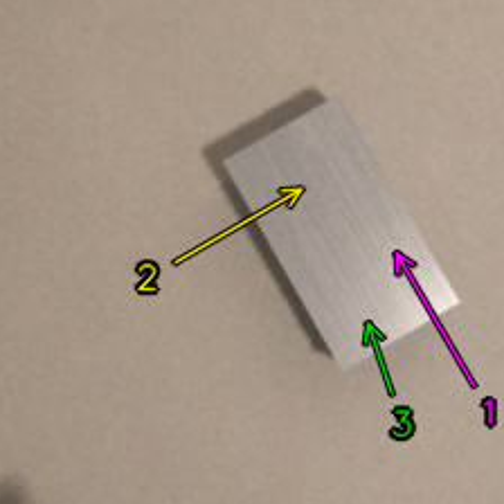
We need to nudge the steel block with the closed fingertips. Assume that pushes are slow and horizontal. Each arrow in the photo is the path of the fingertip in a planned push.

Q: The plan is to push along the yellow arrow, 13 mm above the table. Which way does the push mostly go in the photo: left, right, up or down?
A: right

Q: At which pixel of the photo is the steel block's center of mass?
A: (341, 233)

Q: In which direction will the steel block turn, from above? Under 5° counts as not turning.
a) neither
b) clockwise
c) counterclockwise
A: b
